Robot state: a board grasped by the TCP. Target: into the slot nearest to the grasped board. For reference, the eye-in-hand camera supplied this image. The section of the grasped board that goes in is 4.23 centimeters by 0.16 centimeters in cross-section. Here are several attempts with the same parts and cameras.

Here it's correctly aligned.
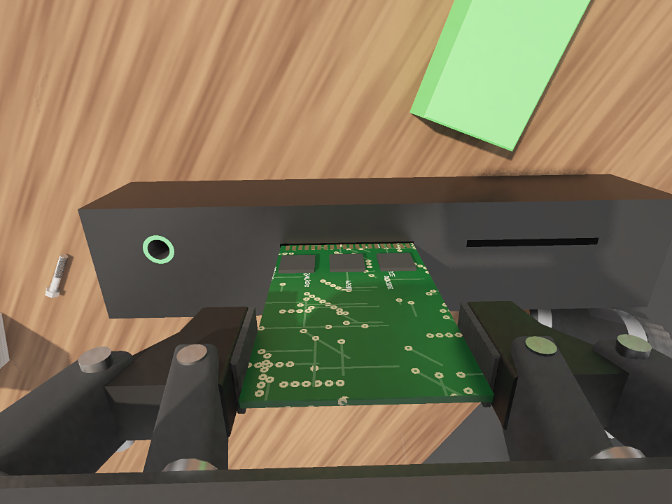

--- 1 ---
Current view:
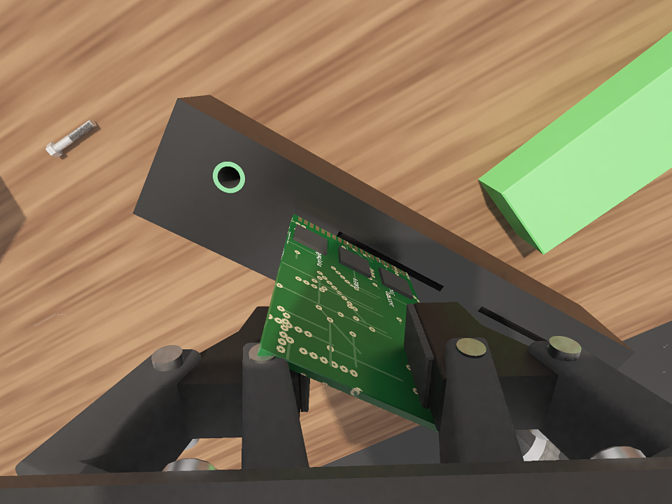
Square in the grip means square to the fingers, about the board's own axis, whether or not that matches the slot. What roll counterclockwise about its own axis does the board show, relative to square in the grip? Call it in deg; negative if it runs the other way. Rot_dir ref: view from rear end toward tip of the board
-30
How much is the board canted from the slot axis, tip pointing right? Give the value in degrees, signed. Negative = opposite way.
1
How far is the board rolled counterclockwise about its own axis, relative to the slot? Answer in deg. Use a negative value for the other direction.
0
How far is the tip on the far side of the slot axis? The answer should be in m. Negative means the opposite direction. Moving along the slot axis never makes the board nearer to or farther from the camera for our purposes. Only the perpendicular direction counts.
-0.012
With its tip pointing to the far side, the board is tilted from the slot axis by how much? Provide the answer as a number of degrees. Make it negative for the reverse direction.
0
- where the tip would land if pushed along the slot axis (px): [350, 240]

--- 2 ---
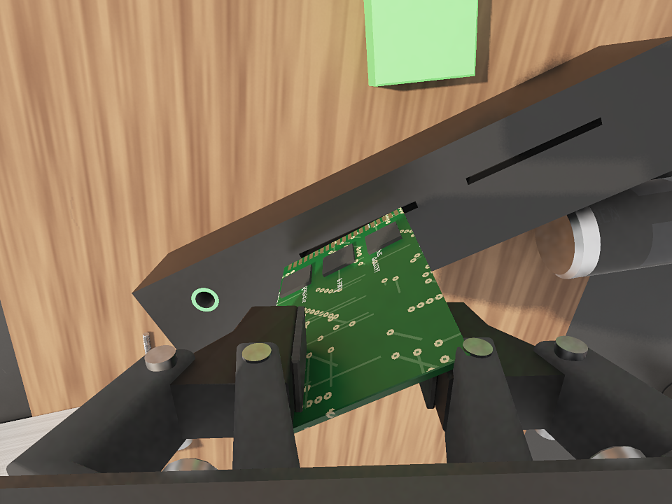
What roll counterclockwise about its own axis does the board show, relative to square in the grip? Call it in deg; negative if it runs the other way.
29
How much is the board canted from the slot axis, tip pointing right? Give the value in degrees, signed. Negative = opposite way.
1
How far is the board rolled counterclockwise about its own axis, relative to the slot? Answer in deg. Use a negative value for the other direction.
4
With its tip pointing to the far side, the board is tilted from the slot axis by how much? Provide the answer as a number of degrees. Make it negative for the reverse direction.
-3
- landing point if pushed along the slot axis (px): [341, 231]

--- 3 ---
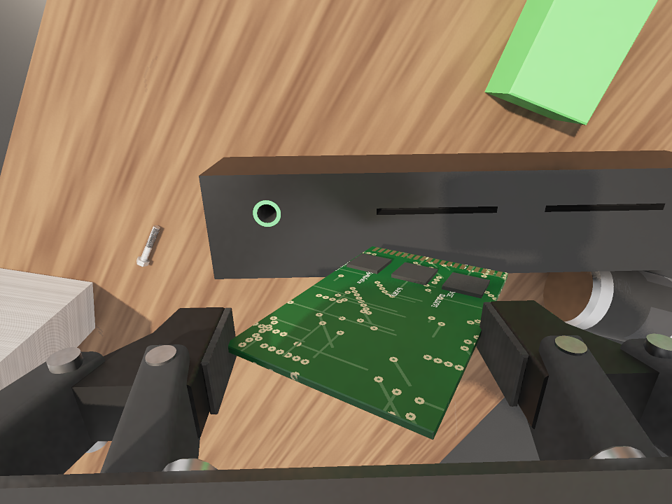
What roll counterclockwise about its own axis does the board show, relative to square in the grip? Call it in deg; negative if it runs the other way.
-1
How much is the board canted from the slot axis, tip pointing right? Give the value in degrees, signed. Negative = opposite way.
32
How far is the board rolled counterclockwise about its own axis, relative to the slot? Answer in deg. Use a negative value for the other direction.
0
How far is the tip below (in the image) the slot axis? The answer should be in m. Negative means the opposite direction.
0.009
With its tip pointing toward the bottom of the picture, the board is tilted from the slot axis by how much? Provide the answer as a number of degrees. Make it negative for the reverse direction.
2
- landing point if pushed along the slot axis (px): [417, 233]

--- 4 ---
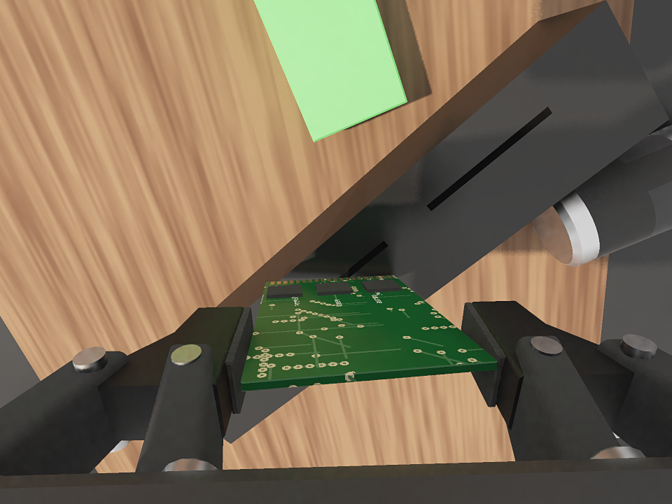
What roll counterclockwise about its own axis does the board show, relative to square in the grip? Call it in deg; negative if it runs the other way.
1
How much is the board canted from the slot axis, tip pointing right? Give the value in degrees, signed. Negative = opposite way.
-6
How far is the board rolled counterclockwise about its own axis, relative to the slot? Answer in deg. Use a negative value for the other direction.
-42
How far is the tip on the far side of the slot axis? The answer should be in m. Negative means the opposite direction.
-0.002
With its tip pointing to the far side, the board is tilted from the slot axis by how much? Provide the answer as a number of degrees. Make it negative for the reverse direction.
14
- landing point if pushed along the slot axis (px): [330, 276]

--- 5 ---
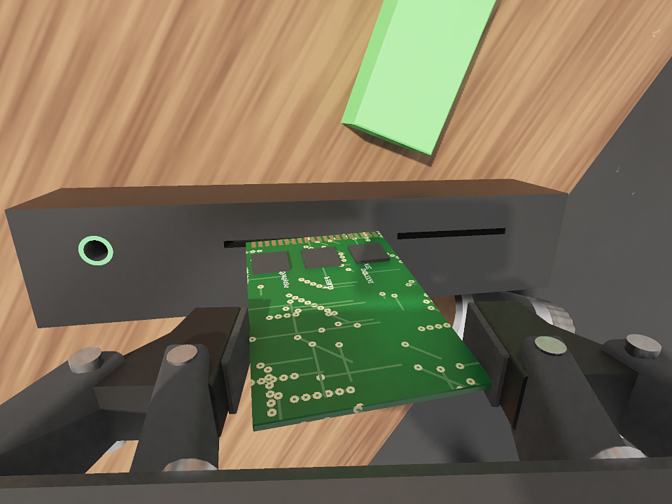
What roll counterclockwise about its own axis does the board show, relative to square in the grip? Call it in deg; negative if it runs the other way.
-1
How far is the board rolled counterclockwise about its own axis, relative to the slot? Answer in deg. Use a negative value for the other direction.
2
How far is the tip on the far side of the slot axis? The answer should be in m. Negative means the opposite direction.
-0.002
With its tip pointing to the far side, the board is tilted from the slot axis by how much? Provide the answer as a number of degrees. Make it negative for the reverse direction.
-8
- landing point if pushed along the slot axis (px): [309, 229]

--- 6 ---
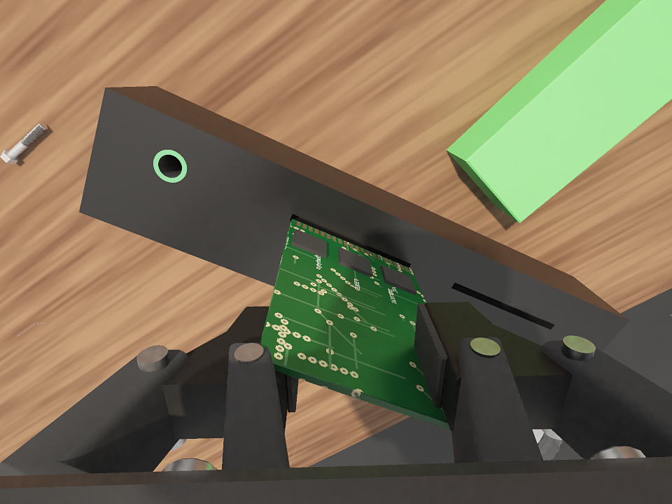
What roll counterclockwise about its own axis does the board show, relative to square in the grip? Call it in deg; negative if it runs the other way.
-25
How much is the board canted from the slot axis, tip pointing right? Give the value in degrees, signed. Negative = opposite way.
0
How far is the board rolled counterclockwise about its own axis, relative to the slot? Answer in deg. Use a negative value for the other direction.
0
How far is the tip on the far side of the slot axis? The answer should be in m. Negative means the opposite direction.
0.000
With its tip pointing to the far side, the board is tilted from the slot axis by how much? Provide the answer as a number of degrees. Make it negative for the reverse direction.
0
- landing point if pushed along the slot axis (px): [351, 243]

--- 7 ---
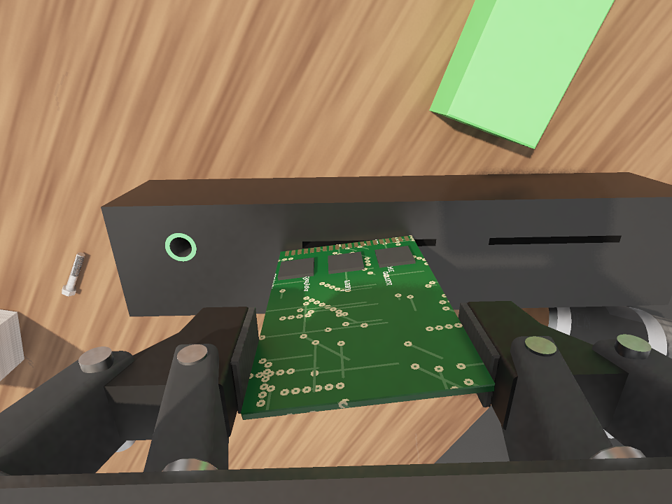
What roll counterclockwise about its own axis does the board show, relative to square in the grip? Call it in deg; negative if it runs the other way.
6
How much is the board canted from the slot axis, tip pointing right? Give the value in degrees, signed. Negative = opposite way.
0
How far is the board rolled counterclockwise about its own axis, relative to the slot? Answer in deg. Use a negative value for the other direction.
6
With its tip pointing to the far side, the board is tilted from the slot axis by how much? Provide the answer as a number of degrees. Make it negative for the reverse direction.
0
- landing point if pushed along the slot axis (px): [346, 245]
